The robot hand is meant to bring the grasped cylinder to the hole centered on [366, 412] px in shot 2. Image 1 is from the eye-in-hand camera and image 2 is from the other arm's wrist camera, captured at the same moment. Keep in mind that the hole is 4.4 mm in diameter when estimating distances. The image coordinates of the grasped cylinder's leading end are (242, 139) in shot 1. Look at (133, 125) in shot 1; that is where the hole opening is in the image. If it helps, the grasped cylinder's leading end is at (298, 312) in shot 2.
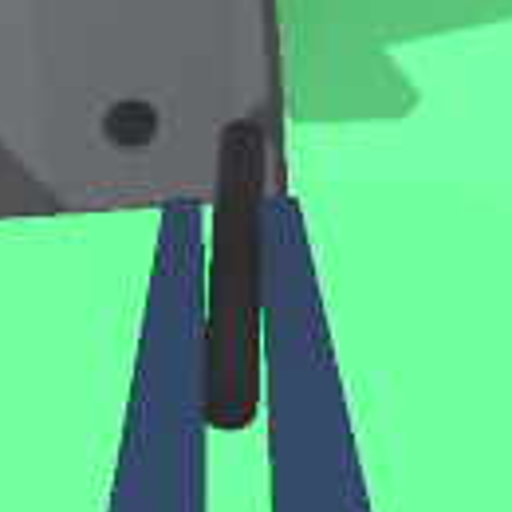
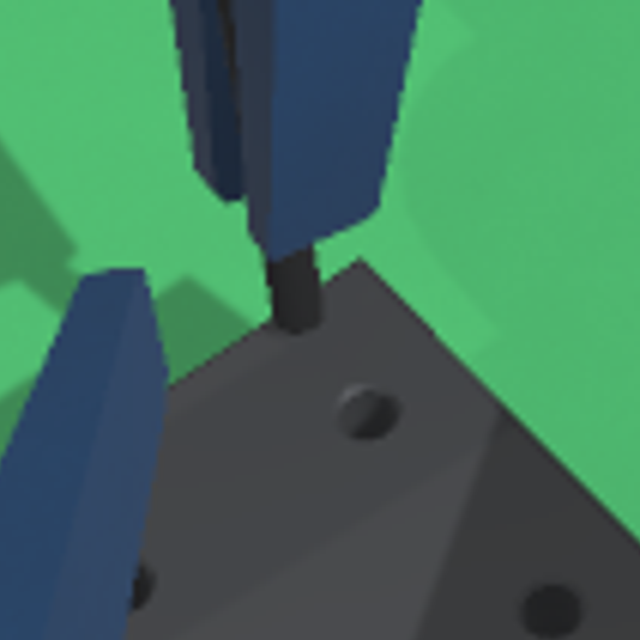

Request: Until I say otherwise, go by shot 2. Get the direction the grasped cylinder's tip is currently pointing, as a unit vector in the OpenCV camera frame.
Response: [-0.07, 0.55, 0.83]
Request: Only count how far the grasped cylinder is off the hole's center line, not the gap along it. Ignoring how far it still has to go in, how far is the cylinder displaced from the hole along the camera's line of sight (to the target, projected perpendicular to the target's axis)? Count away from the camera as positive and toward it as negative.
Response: +8.7 mm
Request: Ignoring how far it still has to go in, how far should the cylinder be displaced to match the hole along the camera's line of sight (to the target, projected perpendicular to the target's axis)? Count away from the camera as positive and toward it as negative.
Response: -8.7 mm
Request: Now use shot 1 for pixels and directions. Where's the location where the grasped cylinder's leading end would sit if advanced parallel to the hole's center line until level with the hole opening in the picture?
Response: (242, 125)
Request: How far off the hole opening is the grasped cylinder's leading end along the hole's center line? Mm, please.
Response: 2.6 mm
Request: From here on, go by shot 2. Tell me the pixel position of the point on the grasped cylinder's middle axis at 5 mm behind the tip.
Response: (292, 275)
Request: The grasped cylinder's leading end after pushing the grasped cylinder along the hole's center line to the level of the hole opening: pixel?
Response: (303, 331)
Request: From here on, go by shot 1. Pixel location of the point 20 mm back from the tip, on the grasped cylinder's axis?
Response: (235, 272)
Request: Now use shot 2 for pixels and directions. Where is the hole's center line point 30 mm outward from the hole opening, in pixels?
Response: (312, 172)
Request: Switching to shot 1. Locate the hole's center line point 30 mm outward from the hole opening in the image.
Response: (113, 318)
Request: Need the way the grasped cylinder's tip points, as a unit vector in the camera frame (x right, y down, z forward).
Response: [0.01, -0.56, 0.83]
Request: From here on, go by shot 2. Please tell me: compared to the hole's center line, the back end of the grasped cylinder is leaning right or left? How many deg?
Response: 2.7° right
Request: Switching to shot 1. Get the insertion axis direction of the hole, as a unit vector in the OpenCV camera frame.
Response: [-0.02, -0.53, 0.85]
